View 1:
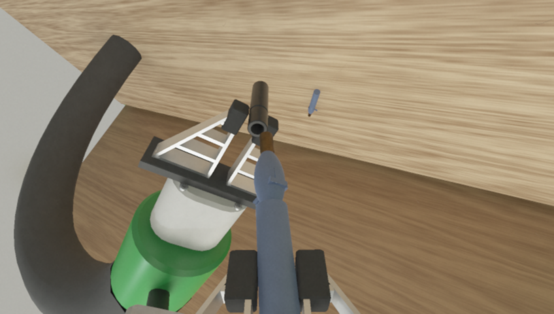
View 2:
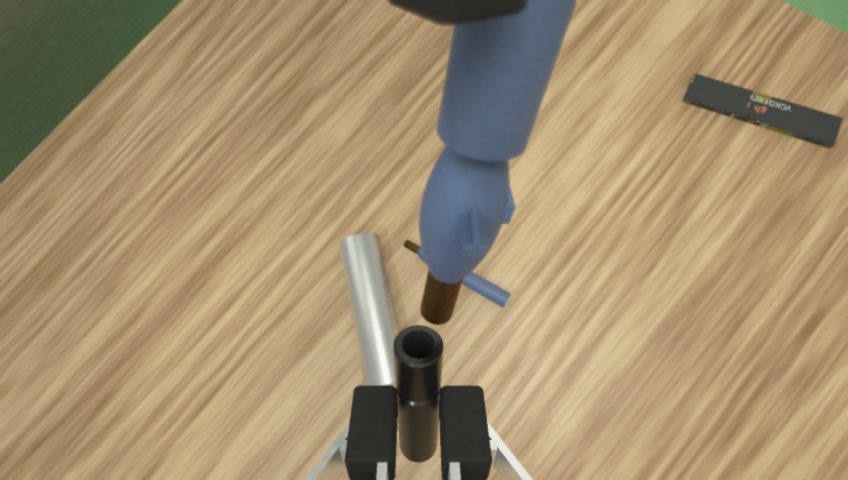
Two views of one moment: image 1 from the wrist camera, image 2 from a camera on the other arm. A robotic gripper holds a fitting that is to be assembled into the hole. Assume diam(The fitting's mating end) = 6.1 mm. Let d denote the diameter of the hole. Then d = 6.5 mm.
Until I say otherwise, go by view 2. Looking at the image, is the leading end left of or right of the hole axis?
Right

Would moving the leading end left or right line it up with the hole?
Left

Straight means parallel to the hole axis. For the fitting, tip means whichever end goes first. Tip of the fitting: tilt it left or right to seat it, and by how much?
Right by 7°

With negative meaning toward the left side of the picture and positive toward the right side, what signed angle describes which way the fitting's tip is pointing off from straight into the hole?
-7°

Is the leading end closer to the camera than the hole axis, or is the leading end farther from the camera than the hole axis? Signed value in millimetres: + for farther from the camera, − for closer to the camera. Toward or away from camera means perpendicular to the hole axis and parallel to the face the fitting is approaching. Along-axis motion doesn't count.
3

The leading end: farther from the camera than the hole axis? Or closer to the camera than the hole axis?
Farther

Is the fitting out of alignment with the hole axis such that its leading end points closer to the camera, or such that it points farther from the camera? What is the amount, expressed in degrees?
Farther, 4°

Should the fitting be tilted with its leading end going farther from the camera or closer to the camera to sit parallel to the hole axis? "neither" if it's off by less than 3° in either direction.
Closer
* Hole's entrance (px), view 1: (257,129)
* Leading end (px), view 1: (266,136)
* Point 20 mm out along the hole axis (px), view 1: (255,156)
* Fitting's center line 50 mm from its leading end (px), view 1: (274,240)
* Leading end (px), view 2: (436,311)
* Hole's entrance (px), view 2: (418,344)
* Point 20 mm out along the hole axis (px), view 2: (418,269)
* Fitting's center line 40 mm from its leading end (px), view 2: (486,117)
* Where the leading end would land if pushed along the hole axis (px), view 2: (435,332)
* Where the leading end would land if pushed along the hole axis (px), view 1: (266,128)
